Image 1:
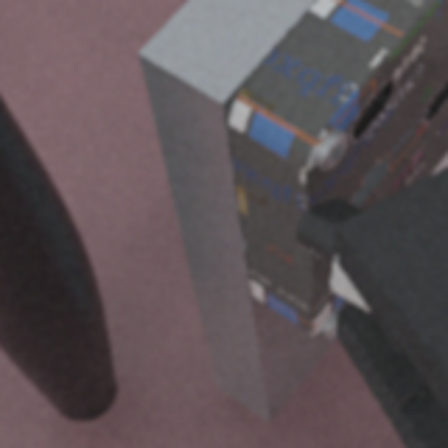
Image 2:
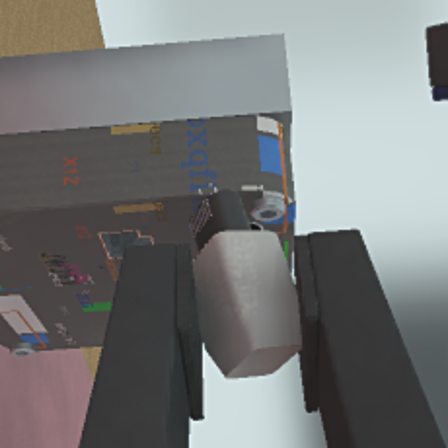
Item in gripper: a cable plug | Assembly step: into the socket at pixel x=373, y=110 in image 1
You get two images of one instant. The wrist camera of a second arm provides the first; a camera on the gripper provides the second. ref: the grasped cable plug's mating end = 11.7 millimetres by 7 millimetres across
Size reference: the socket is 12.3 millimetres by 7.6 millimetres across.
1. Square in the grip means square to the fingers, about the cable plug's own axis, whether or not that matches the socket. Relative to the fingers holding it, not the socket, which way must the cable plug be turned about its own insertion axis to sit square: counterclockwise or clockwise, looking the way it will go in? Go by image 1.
Counterclockwise
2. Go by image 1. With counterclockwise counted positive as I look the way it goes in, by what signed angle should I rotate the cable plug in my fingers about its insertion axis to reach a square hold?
30°
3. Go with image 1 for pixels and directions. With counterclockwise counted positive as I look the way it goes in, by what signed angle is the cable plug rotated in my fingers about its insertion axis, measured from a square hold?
-30°
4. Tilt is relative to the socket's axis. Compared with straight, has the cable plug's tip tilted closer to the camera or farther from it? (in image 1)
Farther from the camera.
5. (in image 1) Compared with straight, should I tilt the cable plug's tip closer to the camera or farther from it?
Closer to the camera.
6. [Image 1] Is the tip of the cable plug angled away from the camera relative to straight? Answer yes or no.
yes
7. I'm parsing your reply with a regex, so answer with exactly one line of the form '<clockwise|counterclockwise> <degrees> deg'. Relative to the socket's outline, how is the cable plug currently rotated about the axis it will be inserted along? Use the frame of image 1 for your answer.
clockwise 30 deg
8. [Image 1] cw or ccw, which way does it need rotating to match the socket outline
ccw
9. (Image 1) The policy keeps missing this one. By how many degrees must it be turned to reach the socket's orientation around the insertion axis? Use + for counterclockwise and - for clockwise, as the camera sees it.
30°
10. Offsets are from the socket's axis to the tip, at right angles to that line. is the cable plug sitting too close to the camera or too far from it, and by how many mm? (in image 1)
too close to the camera, 5 mm
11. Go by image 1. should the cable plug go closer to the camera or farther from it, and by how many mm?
farther from the camera, 5 mm
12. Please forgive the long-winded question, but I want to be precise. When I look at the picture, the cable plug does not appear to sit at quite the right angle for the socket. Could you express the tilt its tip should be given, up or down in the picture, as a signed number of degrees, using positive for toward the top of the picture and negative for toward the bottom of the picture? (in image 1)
+3°
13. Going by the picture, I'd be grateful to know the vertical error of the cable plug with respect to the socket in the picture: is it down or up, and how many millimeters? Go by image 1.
Down, 20 mm
